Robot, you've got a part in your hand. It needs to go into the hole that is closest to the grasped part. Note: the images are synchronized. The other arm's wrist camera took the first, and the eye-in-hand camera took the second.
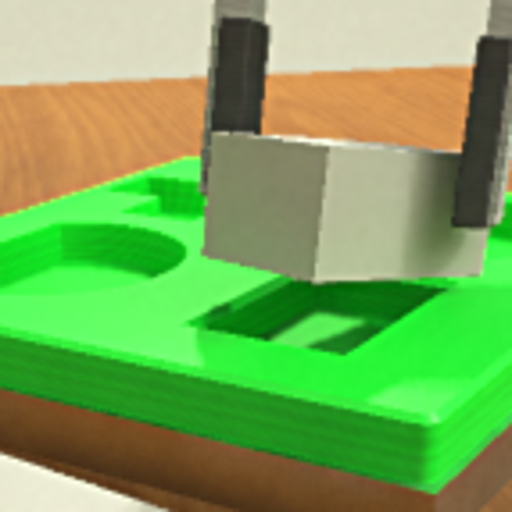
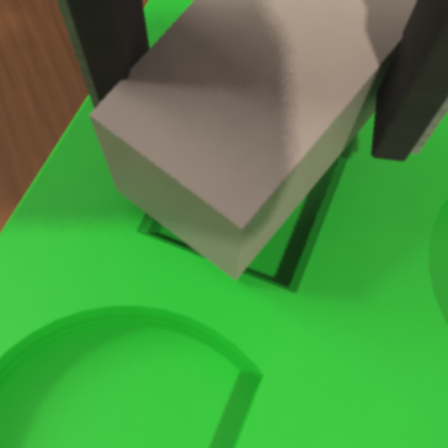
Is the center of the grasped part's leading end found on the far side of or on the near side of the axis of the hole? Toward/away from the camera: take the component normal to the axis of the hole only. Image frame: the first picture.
Far side
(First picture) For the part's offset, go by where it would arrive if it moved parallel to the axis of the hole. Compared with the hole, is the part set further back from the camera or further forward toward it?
Further back
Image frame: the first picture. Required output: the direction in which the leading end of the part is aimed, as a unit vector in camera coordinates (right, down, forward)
[-0.09, 0.95, 0.29]
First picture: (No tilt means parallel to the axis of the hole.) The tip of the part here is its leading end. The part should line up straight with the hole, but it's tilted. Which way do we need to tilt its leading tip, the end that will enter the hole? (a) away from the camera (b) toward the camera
a
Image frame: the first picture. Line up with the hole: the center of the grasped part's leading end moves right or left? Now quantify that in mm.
4 mm left
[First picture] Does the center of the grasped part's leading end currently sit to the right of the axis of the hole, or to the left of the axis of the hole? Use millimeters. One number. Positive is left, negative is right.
-4
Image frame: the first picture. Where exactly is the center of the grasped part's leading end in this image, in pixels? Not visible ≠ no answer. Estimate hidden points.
(344, 266)
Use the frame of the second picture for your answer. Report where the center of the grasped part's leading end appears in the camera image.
(251, 145)
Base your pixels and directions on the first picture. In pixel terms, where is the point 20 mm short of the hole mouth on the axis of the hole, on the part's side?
(329, 216)
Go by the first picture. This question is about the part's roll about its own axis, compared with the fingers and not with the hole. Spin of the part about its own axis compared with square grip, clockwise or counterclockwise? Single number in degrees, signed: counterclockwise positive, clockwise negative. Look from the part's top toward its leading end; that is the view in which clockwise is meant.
-31
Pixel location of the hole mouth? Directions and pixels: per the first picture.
(327, 301)
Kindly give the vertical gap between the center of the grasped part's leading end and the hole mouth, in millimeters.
8
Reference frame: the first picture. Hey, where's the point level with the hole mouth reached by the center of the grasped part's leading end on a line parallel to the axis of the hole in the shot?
(343, 299)
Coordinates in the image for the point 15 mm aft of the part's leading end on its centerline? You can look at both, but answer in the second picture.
(256, 103)
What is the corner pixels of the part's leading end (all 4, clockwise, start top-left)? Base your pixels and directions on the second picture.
(265, 22), (383, 102), (235, 281), (116, 190)
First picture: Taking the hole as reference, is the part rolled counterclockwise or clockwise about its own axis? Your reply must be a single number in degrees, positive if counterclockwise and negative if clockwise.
-17
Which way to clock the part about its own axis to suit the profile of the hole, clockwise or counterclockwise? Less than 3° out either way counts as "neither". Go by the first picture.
Counterclockwise
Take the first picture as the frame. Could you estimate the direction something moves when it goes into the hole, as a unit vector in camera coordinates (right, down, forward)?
[0.02, 0.90, 0.43]
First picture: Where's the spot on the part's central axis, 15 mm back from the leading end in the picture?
(352, 201)
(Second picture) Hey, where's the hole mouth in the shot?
(260, 163)
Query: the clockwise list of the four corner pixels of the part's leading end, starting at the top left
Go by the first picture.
(200, 257), (368, 254), (481, 276), (313, 282)
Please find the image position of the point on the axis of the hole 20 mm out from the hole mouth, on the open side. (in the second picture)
(275, 99)
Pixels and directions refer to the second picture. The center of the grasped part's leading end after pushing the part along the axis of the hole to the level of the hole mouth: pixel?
(246, 168)
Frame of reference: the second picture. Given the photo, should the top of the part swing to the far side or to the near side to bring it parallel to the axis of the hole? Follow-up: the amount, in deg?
10° to the far side
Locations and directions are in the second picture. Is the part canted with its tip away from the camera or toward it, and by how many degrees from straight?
Tip away from the camera, 10°
